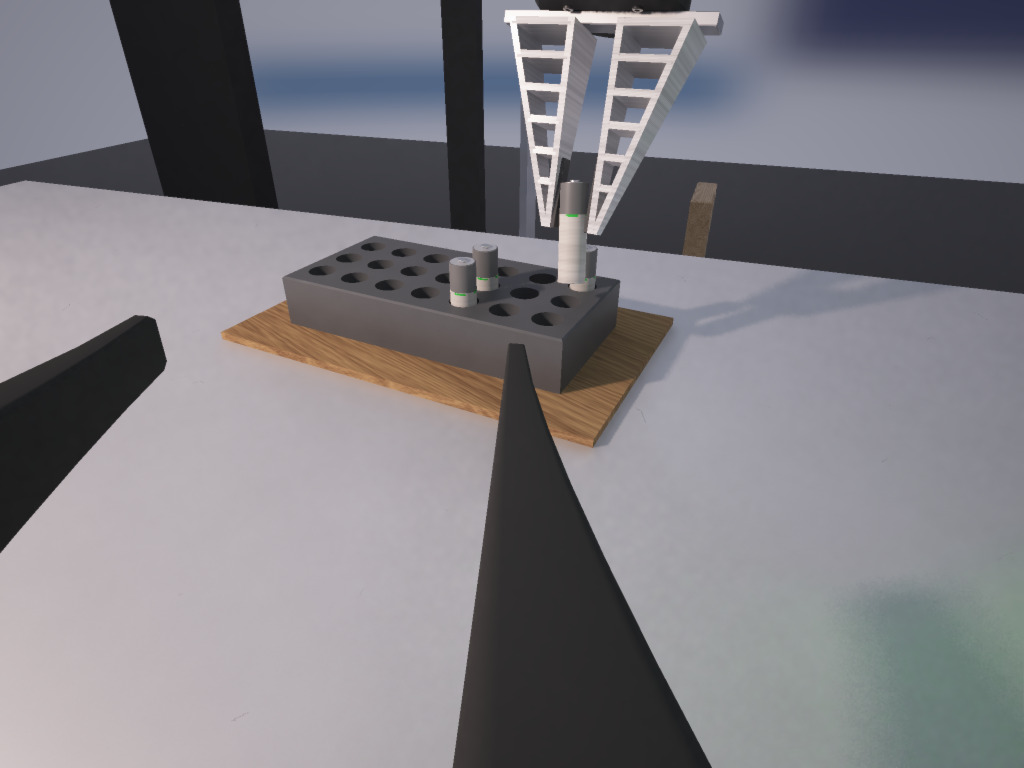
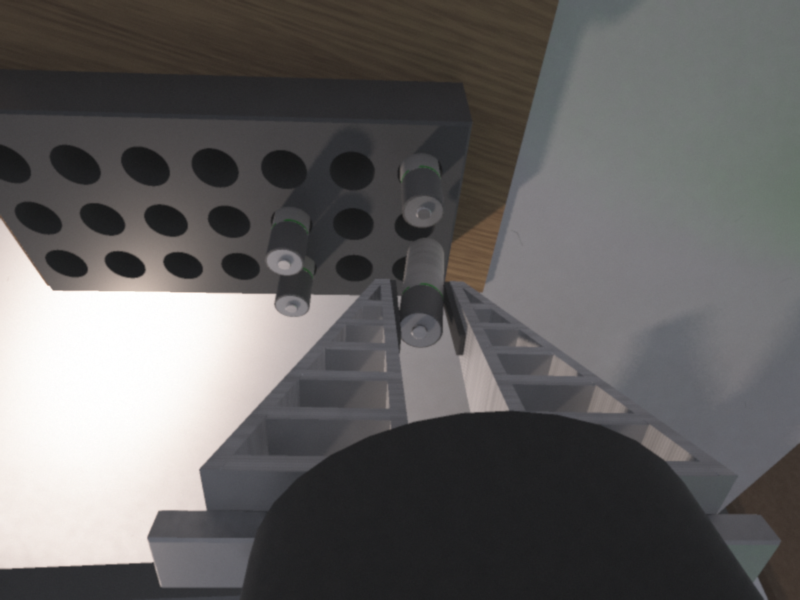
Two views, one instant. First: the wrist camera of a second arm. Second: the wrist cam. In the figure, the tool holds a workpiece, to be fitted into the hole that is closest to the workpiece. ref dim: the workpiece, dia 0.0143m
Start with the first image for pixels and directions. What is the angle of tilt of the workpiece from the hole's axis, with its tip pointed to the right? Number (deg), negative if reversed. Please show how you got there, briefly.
Tip at [571, 282]
50 mm back along its center line: [574, 182]
If it were straight, that would be at [576, 185]
The difference has a component of 2.4 px to the left
At about 2.03 px/mm, that's 2.4 / 2.03 = 1.2 mm
Its tail end leans asin(1.2 / 50) = 1° that way, so its tip points to the right
Answer: 1
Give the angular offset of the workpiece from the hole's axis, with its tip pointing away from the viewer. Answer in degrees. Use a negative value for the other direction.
-16
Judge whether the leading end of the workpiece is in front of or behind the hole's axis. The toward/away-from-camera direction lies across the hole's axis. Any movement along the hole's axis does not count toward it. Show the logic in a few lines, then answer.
The first image: tip at [571, 282], hole at [565, 301]
The second image: tip at [425, 254], hole at [414, 225]
Let g be the gap along the axis, d the offset away from the first image's camera, and s the offset to the right in the first image
s ≈ 2.4 mm
In the first image it looks 9.9 mm out along the axis: 0.92 g + 0.4 d = 9.9
In the second image it looks 11.3 mm out along the axis: 0.64 g - 0.75 d - 0.18 s = 11.3
Solving: g = 12.8 mm, d = -4.7 mm
Answer: in front
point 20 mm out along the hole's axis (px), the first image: [567, 266]
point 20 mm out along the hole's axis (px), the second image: [417, 260]
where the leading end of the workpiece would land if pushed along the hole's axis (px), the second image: [423, 232]
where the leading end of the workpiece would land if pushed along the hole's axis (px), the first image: [569, 305]
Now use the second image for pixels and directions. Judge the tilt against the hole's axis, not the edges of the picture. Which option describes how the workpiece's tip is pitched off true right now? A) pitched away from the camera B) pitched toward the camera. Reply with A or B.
A
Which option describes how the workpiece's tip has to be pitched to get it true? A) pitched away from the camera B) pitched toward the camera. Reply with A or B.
B
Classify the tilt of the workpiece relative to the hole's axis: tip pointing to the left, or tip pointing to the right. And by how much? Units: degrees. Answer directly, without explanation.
5° right
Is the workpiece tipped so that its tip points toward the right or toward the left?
Its tip points toward the right.
